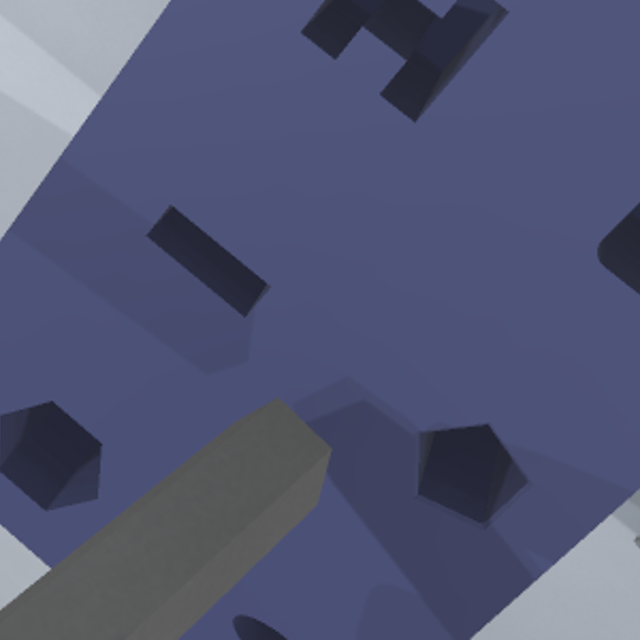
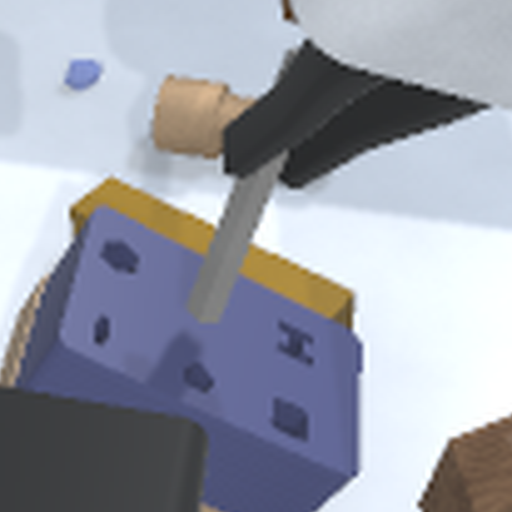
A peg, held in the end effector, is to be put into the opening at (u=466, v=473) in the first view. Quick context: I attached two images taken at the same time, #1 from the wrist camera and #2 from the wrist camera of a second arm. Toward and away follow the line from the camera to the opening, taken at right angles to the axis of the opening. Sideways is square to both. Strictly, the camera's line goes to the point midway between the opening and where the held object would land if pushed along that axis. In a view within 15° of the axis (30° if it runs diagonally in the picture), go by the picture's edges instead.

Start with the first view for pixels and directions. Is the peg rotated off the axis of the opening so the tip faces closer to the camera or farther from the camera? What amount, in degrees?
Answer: 6° closer
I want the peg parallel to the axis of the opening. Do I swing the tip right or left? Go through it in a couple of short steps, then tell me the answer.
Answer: Tip at (283, 451)
20 mm back along its center line: (154, 564)
If it were straight, that would be at (221, 581)
The difference has a component of 71.1 px left
At about 12.41 px/mm, that's 71.1 / 12.41 = 5.7 mm
Its back end leans asin(5.7 / 20) = 17° that way, so its tip points right
Final answer: Left
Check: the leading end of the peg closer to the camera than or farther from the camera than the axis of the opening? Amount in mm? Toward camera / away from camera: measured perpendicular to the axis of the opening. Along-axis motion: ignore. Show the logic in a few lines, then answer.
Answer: The first view: tip at (283, 451), opening at (466, 473)
The second view: tip at (202, 313), opening at (198, 376)
Let g be the gap along the axis, d the offset away from the first view's camera, and s the offset to the right in the first view
s ≈ -16.6 mm
In the first view it looks 2.9 mm out along the axis: 0.53 g + 0.84 d + 0.1 s = 2.9
In the second view it looks 14.8 mm out along the axis: 0.74 g - 0.47 d - 0.48 s = 14.8
Solving: g = 9.1 mm, d = -0.3 mm
Final answer: 0.3 mm closer
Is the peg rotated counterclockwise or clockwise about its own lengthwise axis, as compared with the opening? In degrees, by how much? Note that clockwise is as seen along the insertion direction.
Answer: 23° counterclockwise
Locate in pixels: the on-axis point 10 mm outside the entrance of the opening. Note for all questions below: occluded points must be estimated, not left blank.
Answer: (453, 533)
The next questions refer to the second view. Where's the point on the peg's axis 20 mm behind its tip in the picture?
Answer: (225, 256)
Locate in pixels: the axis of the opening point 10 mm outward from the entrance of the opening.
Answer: (215, 357)
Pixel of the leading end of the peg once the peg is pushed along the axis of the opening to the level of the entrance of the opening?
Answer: (188, 330)
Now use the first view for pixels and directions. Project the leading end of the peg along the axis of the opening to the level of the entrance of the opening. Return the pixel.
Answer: (305, 405)
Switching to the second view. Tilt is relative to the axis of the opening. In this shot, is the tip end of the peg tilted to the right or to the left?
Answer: It's tilted to the right.
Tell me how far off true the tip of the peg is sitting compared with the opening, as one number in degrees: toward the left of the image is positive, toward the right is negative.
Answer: -16°
